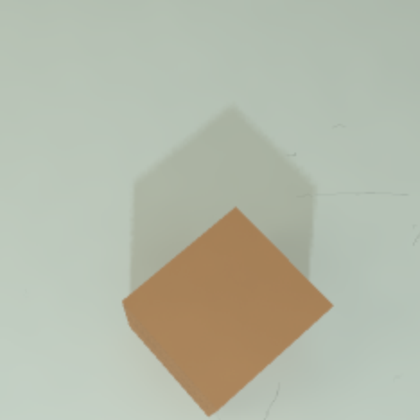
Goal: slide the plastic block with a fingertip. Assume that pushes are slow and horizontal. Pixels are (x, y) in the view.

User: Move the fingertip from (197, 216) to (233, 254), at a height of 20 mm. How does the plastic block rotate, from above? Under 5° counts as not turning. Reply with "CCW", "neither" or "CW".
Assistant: CW
